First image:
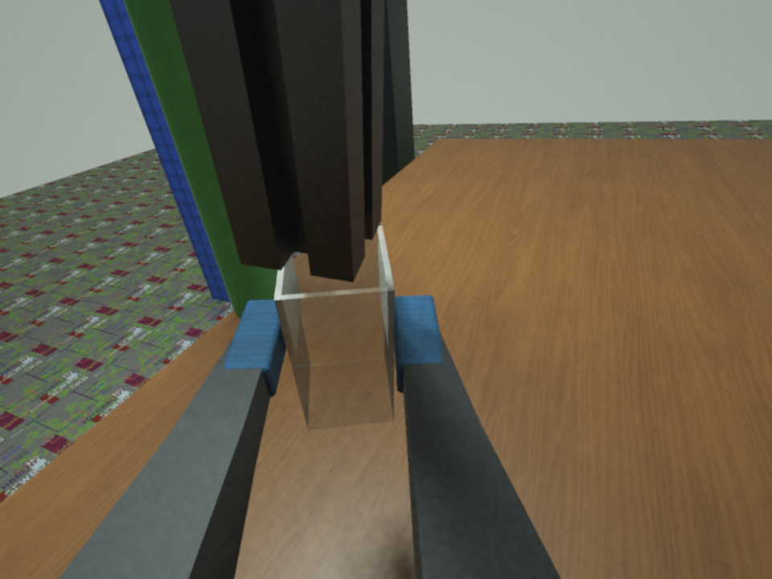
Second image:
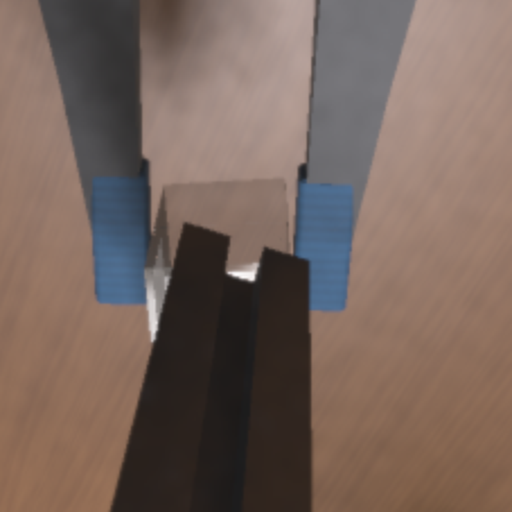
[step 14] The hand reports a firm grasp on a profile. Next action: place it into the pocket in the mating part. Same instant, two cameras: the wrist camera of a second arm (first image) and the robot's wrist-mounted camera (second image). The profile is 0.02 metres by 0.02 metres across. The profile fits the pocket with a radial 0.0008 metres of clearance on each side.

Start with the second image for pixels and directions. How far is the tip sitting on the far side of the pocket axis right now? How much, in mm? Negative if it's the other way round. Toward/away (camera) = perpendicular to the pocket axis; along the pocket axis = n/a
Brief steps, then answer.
The second image: tip at (229, 303), pocket at (221, 336)
The first image: tip at (316, 240), pocket at (333, 258)
Let g be the gap along the axis, d the offset away from the second image's camera, and s the offset to the right in the second image
s ≈ 0.9 mm
In the second image it looks -5.1 mm out along the axis: 0.37 g + 0.93 d - 0.01 s = -5.1
In the first image it looks 3.7 mm out along the axis: 0.8 g + 0.59 d + 0.11 s = 3.7
Solving: g = 12.1 mm, d = -10.3 mm
Answer: -10.3
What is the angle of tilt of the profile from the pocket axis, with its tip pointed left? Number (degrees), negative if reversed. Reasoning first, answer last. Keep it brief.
Tip at (229, 303)
50 mm back along its center line: (209, 452)
If it were straight, that would be at (220, 449)
The difference has a component of 11.0 px left
At about 8.07 px/mm, that's 11.0 / 8.07 = 1.4 mm
Its rear end leans asin(1.4 / 50) = 2° that way, so its tip points right
Answer: -2
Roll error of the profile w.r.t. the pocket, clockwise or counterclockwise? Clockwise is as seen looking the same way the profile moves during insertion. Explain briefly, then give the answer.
Across its tip, its midline runs from (168, 284) to (290, 321)
Matched to the pocket, that would run from (166, 305) to (293, 300)
So it's rolled about 19° clockwise
Answer: clockwise
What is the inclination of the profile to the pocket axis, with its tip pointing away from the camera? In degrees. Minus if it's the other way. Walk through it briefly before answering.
Tip at (229, 303)
50 mm back along its center line: (209, 452)
If it were straight, that would be at (220, 449)
The difference has a component of 4.2 px away from the camera
At about 7.39 px/mm, that's 4.2 / 7.39 = 0.6 mm
Its rear end leans asin(0.6 / 50) = 1° that way, so its tip points towards the camera
Answer: -1
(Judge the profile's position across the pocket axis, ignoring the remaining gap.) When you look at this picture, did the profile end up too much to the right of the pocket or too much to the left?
right
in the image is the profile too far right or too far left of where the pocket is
too far right
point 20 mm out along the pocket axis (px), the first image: (324, 175)
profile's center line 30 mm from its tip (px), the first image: (295, 56)
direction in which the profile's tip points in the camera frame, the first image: [-0.01, 0.75, 0.66]
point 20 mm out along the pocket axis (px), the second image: (218, 385)
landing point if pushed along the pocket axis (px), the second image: (231, 276)
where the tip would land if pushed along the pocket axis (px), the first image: (323, 289)
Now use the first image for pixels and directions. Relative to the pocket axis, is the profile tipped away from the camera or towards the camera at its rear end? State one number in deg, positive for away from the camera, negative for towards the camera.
0
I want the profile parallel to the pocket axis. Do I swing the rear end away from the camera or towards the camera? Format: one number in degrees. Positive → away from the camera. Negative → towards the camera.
0
